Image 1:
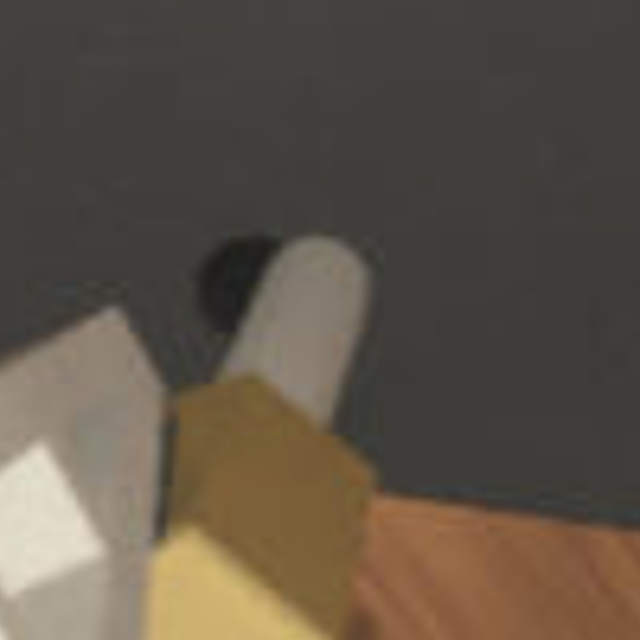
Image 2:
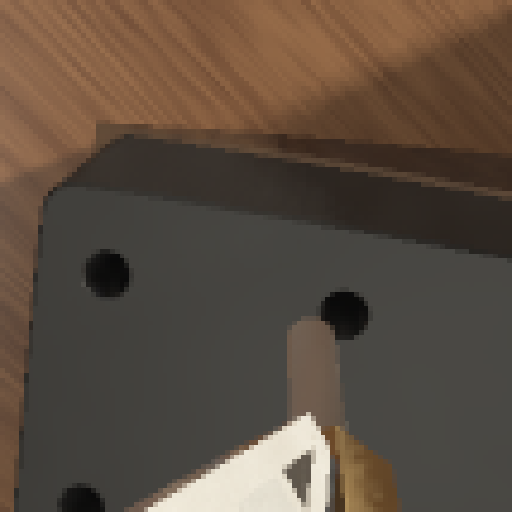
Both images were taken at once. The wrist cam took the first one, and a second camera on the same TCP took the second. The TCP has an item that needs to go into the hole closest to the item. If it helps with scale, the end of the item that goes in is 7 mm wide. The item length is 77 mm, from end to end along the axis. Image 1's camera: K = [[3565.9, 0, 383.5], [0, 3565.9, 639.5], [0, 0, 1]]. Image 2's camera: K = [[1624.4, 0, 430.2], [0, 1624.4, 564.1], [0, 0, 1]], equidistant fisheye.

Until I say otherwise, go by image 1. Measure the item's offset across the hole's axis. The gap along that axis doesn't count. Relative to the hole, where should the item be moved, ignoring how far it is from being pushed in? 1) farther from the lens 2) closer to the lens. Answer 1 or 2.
1
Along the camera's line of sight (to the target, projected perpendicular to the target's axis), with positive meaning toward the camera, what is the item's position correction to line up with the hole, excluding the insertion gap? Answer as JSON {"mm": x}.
{"mm": -2}
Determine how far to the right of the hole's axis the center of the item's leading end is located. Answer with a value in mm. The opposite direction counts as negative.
4
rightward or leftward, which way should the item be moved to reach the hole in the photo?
leftward
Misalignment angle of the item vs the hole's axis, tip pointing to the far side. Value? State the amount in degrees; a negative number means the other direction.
3.7
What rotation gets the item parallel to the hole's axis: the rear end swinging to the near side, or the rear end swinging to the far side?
Far side
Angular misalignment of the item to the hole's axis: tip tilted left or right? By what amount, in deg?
7.4° right
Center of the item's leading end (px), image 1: (316, 289)
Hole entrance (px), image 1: (250, 290)
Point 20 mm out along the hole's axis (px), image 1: (258, 383)
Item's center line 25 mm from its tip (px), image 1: (277, 391)
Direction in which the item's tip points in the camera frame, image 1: [0.08, -0.33, 0.94]
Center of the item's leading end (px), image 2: (311, 340)
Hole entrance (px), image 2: (343, 315)
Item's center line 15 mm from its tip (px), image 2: (314, 378)
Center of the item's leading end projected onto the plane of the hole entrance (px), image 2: (315, 327)
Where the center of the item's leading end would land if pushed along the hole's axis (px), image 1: (312, 261)
